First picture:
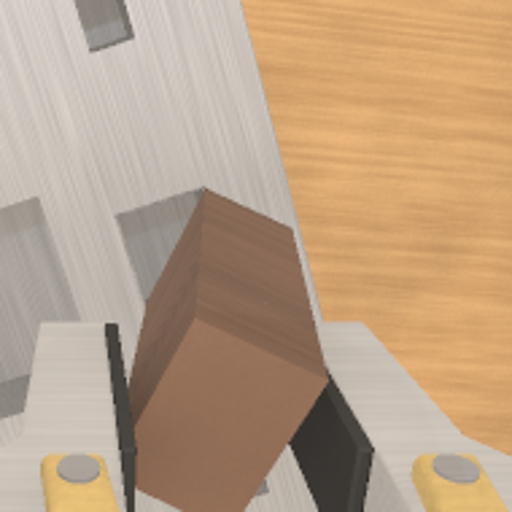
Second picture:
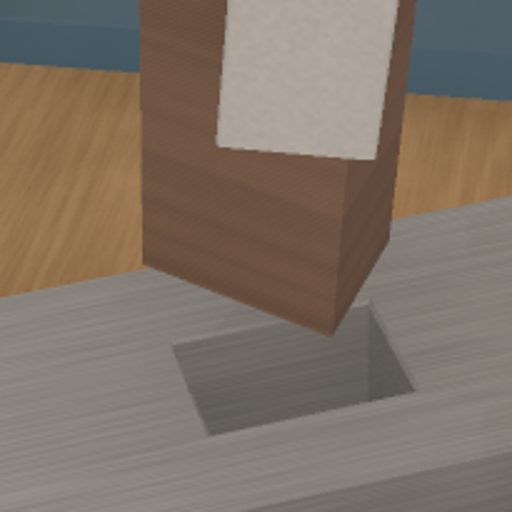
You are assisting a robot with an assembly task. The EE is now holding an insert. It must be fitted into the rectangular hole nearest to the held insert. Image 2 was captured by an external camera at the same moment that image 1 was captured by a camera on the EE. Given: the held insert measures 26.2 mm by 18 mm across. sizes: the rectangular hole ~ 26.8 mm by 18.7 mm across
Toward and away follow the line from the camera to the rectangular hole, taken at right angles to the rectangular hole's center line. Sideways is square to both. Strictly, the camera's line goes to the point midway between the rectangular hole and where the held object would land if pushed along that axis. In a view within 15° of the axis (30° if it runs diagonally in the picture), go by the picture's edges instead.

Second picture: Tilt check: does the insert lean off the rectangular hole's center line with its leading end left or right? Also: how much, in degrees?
4 degrees left

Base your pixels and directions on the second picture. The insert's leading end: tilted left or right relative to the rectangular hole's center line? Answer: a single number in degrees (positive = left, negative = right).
4

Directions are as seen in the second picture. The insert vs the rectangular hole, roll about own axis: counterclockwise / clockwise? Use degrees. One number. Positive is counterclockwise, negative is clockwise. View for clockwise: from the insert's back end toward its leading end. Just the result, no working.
-42

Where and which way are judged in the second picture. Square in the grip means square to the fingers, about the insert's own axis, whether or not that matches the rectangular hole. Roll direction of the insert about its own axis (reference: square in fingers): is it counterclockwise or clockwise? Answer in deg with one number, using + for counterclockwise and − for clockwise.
-23

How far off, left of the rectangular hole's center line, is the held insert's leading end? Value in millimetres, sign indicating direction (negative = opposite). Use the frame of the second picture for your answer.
2.7

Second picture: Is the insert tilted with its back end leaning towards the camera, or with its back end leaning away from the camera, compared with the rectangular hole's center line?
Towards

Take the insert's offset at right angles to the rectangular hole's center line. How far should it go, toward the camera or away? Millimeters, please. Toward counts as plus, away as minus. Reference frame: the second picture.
+5.7 mm
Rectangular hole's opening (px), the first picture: (178, 261)
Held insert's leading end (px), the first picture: (217, 266)
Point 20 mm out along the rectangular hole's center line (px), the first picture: (193, 290)
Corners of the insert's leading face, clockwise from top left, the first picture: (205, 188), (292, 228), (228, 339), (146, 301)
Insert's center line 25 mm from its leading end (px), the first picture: (215, 317)
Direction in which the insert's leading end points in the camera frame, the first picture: [0.19, -0.35, 0.92]
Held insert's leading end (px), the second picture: (266, 252)
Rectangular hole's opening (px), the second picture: (292, 364)
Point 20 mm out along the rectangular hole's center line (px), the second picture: (288, 239)
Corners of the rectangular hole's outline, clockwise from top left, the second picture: (173, 341), (367, 301), (415, 388), (210, 433)
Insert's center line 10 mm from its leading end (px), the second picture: (269, 198)
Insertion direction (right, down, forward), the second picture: [0.05, 0.84, 0.55]
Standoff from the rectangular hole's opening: 13.8 mm
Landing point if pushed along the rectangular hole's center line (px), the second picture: (270, 337)
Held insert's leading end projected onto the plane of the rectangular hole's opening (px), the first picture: (205, 247)
